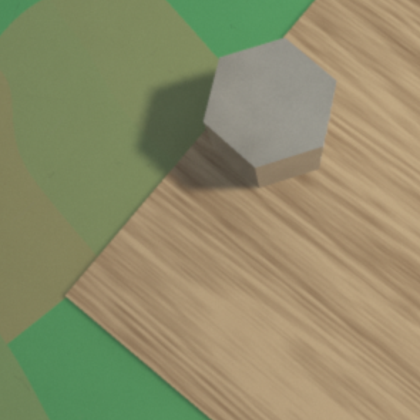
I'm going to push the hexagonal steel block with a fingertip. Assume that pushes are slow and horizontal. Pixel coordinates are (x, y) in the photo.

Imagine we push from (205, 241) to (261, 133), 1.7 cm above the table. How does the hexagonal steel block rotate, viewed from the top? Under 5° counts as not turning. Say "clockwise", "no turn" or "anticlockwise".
no turn

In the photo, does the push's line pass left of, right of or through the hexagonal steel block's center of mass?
Through it
